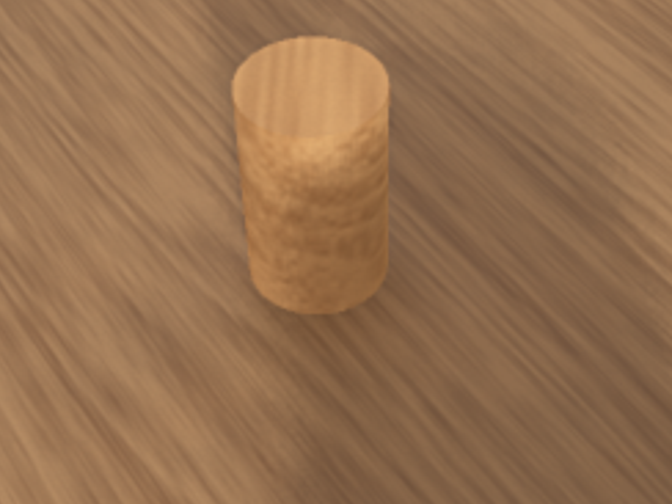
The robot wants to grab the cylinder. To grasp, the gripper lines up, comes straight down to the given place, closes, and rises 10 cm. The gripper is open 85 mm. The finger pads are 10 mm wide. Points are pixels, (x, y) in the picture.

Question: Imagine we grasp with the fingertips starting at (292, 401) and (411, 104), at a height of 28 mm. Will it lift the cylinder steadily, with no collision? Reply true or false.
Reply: false
